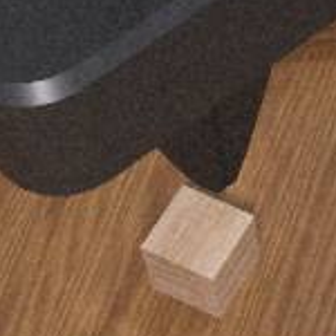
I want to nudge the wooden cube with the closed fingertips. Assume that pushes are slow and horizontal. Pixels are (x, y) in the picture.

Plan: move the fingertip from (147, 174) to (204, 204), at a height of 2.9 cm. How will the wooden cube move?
It slides, and turns clockwise by about 25° (seen from above).
